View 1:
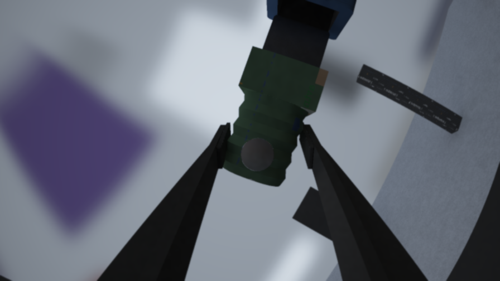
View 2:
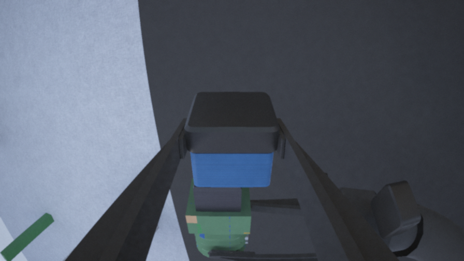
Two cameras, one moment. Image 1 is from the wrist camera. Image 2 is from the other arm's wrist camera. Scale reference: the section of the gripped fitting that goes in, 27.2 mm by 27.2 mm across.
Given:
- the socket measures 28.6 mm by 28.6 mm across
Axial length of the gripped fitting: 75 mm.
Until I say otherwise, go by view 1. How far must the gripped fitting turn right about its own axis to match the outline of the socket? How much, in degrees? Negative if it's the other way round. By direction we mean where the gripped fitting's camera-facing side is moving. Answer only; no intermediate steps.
0
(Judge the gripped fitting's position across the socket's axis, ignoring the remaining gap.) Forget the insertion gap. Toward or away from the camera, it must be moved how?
Toward the camera
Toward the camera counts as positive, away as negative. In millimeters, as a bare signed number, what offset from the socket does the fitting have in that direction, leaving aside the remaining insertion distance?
-8.2
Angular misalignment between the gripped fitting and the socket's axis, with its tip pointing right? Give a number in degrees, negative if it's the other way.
0
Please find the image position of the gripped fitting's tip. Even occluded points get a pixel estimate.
[300, 32]
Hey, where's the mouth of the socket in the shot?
[305, 14]
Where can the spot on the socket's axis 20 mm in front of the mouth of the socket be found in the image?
[293, 50]
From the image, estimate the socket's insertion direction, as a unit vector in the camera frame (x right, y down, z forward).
[0.32, -0.95, -0.05]
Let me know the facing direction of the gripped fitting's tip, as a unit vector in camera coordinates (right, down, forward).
[0.33, -0.94, -0.05]
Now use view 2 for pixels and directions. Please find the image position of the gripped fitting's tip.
[218, 172]
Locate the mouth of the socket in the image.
[231, 163]
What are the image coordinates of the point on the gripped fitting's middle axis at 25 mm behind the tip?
[219, 200]
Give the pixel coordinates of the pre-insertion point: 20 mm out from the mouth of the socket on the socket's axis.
[231, 188]
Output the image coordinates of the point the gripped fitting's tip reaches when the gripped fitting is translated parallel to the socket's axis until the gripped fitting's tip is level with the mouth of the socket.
[217, 162]
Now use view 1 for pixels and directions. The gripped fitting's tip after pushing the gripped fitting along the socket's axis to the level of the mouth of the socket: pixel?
[304, 21]
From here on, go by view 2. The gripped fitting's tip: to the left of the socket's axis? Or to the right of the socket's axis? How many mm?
8.2 mm left
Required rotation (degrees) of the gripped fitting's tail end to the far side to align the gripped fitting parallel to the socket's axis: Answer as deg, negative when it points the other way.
0
